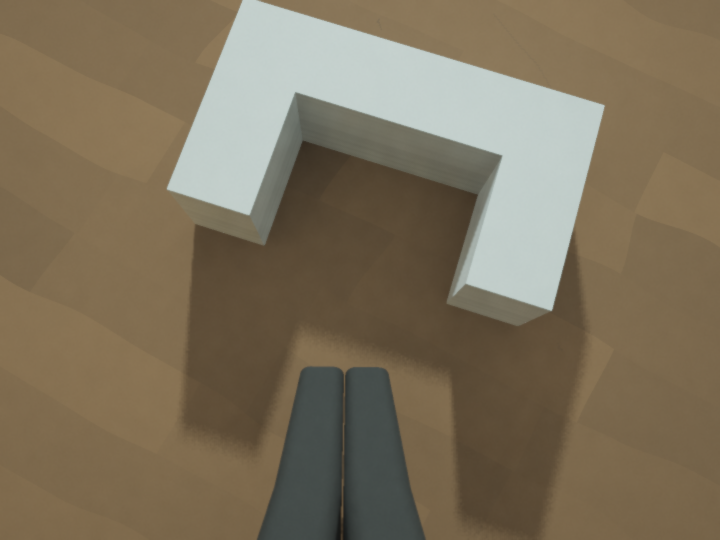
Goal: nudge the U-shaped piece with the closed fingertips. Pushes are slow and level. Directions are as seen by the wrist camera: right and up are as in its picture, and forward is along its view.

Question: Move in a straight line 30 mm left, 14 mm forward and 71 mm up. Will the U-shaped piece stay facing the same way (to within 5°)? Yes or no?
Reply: No

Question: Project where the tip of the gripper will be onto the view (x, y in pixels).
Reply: [204, 57]

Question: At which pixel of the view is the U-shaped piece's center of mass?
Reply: [392, 149]
